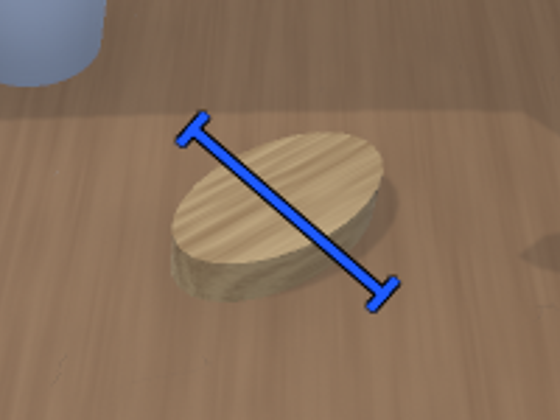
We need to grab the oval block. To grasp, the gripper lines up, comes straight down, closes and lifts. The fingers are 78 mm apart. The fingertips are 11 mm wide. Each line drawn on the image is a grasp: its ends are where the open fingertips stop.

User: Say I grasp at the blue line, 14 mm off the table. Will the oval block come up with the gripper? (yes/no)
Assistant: yes
